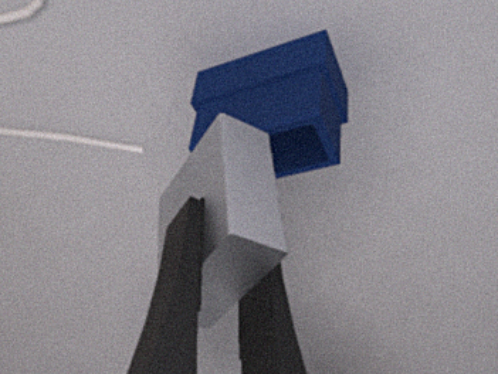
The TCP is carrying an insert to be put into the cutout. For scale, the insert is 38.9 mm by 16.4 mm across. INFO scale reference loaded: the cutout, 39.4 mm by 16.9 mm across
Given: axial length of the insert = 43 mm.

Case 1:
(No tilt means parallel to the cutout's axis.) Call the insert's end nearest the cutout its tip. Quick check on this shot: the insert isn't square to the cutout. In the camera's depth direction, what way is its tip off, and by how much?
Away from the camera, 4°
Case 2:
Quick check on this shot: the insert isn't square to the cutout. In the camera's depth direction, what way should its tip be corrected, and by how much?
Toward the camera, 4°
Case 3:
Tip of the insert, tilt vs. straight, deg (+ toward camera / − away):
-4°
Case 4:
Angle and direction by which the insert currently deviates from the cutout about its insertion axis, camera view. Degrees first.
34° counterclockwise
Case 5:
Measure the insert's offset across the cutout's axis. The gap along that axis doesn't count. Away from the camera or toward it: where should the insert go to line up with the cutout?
Away from it
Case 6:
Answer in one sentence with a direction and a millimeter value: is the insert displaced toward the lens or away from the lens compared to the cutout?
It is displaced 9 mm toward the lens.
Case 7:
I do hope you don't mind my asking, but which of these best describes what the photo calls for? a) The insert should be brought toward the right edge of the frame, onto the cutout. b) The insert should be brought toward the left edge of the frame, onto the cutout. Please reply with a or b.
a
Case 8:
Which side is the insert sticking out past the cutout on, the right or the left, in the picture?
left
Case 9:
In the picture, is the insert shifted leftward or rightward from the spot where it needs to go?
It's shifted leftward.
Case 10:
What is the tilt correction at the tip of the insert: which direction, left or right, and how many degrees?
Right, 10°
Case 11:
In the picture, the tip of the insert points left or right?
left
